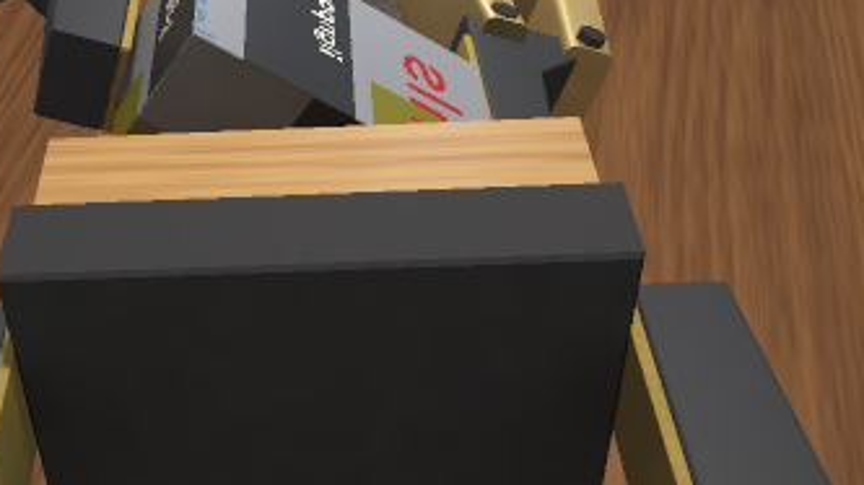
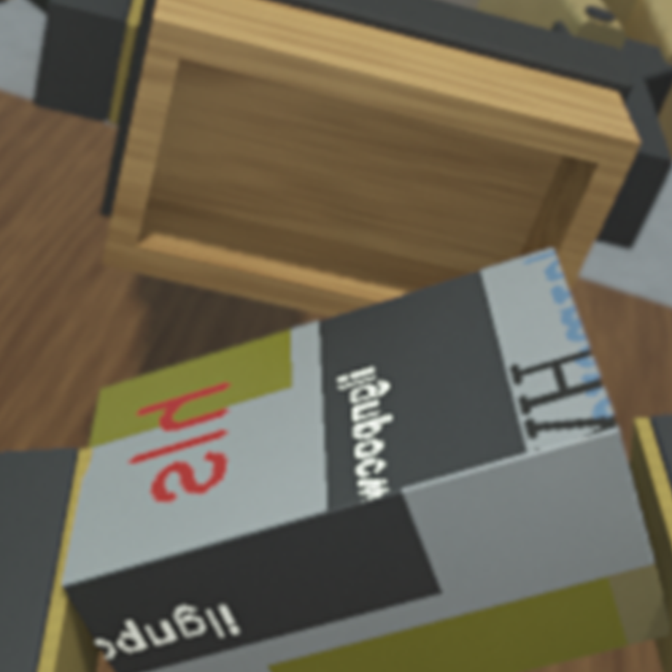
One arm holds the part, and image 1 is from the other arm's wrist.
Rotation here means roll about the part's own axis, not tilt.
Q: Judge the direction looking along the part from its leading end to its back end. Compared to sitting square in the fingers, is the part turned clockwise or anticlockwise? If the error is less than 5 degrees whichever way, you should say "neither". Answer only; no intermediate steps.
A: clockwise
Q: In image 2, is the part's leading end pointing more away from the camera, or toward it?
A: away
